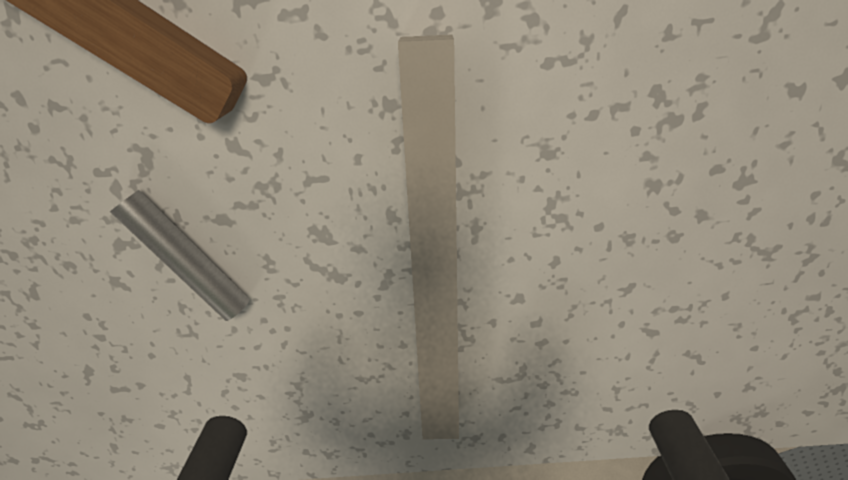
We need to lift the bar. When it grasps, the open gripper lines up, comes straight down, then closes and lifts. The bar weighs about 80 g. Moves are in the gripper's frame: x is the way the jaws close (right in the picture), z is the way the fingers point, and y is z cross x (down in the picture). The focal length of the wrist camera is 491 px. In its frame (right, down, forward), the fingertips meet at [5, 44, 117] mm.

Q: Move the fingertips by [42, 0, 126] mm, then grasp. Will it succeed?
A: No

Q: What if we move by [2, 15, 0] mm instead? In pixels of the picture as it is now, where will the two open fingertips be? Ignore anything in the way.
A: [265, 470] and [644, 466]

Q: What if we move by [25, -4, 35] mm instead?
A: [366, 324] and [692, 317]

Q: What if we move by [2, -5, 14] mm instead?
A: [269, 372] and [637, 366]
